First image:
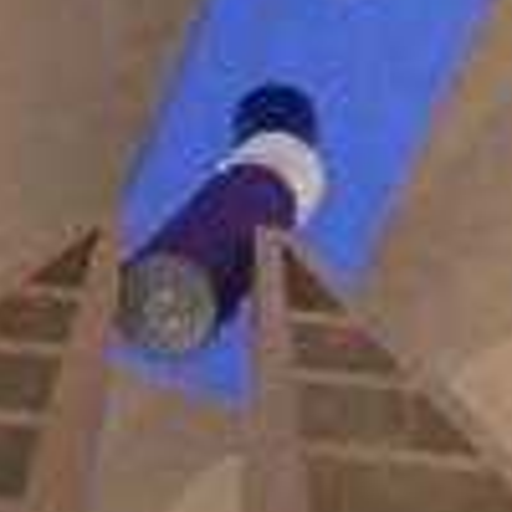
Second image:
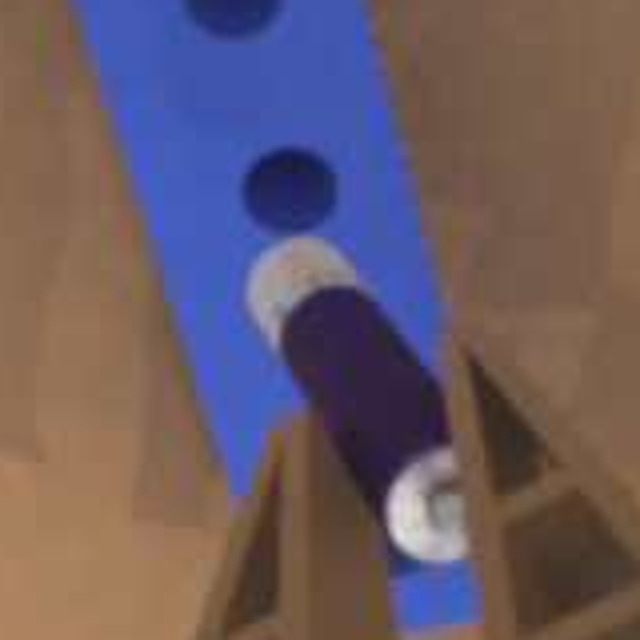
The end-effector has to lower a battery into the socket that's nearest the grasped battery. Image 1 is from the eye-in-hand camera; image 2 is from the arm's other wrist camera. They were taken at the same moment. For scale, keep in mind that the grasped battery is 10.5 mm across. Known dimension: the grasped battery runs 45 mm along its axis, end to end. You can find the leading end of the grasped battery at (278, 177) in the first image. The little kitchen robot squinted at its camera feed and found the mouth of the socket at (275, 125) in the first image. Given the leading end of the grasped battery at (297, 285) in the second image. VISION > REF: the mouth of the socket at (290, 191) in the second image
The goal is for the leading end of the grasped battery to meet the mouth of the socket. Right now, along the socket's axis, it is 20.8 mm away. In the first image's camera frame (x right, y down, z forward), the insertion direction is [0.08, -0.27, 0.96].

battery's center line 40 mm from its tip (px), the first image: (176, 292)
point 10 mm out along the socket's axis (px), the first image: (276, 149)
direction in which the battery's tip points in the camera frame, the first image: [0.32, -0.23, 0.92]
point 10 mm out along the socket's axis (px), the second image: (293, 234)
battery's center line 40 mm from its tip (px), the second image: (430, 479)
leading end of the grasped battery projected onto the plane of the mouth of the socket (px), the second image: (290, 191)
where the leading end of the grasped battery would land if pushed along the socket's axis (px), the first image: (275, 125)
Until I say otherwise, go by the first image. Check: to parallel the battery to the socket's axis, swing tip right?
no
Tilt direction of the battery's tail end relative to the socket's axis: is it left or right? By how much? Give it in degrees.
left, 14°
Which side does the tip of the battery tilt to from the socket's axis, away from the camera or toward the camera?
away
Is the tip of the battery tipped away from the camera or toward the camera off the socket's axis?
away
